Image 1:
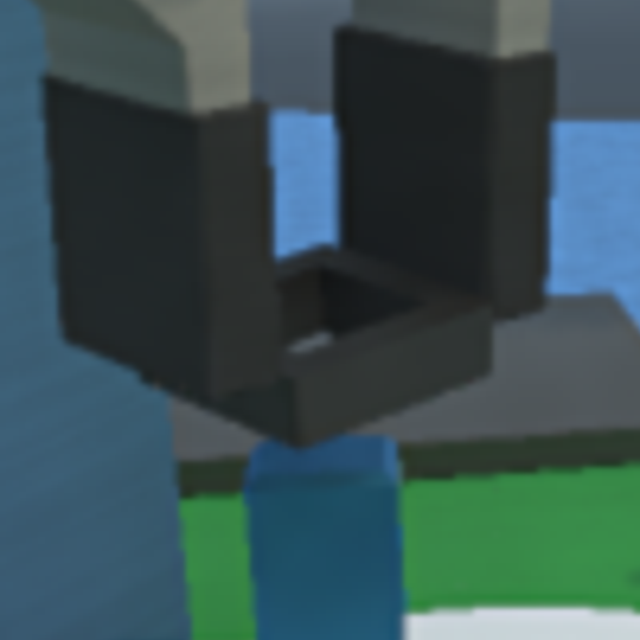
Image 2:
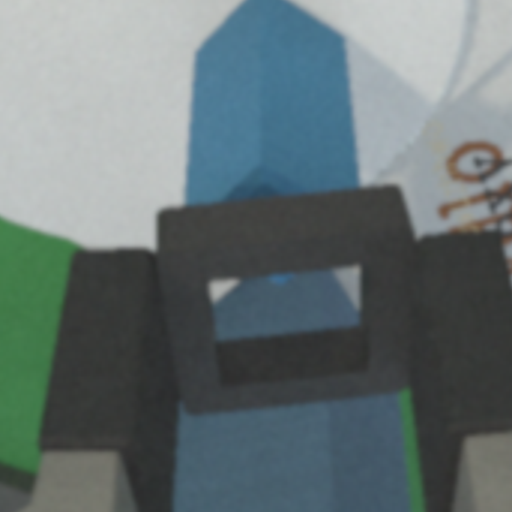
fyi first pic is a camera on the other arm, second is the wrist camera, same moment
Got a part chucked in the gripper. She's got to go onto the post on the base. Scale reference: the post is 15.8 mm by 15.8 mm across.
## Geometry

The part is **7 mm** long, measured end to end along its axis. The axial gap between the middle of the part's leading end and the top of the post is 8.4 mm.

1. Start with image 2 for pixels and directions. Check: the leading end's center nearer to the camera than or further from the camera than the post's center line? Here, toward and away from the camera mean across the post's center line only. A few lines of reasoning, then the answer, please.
Image 2: leading end at (285, 282), post at (272, 236)
Image 1: leading end at (314, 377), post at (321, 454)
Let g be the gap along the axis, d the offset away from image 2's camera, and s the offset to the right in image 2
s ≈ 1.4 mm
In image 2 it looks 5.3 mm out along the axis: 0.75 g + 0.66 d = 5.3
In image 1 it looks 7.5 mm out along the axis: 0.96 g + 0.21 d - 0.16 s = 7.5
Solving: g = 8.4 mm, d = -1.5 mm
So: Nearer
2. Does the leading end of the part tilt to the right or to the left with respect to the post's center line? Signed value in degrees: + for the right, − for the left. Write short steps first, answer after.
Leading end at (285, 282)
10 mm back along its center line: (294, 348)
If it were straight, that would be at (286, 355)
The difference has a component of 7.9 px to the right
At about 9.39 px/mm, that's 7.9 / 9.39 = 0.8 mm
Its rear end leans asin(0.8 / 10) = 5° that way, so its leading end points to the left
So: -5
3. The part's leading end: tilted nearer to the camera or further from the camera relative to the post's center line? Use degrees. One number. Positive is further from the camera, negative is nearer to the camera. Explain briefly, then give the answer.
If it were straight, the part would be seen about 51° from end-on
It's seen about 45° from end-on
Its rear end leans 51 - 45 = 6° nearer to the camera, so its leading end points further from the camera
So: +6
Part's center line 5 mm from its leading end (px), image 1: (311, 329)
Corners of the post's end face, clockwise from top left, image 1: (262, 440), (384, 434), (384, 468), (256, 475)
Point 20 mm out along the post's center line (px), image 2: (274, 375)
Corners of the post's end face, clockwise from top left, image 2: (196, 242), (262, 183), (349, 229), (280, 284)
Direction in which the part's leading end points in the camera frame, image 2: [-0.09, -0.52, 0.85]
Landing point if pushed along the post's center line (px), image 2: (283, 228)
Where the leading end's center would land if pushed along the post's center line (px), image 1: (320, 459)
